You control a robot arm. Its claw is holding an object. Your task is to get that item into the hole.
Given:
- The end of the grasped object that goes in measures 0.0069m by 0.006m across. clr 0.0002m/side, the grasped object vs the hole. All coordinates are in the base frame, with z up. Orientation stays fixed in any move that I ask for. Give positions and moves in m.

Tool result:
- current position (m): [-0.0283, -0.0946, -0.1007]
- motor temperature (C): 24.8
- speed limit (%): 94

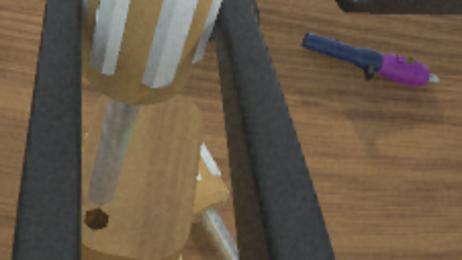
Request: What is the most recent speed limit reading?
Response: 94%
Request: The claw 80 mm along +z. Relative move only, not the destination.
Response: [0.0000, 0.0000, 0.0800]
